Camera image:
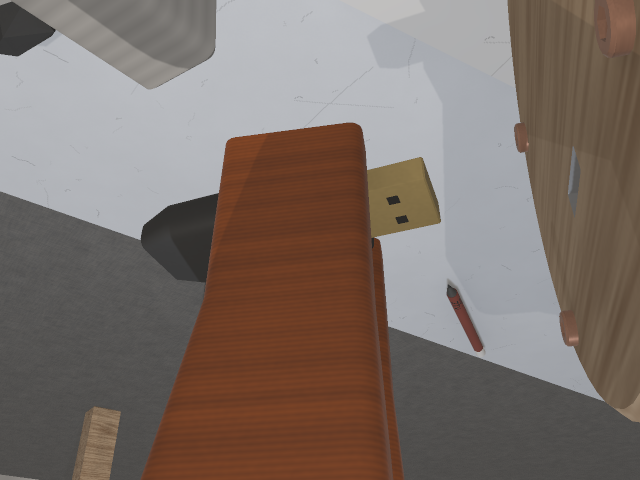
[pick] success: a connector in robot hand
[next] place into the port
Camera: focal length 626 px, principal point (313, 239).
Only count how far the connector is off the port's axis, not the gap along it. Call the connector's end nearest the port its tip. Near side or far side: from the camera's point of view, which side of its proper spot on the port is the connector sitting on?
Near side
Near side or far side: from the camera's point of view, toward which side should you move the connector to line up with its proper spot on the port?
Far side
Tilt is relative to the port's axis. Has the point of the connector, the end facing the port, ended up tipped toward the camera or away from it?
Toward the camera
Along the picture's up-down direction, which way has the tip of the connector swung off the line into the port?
Upward
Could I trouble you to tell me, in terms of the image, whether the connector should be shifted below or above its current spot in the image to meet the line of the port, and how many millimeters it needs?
Below, 2 mm
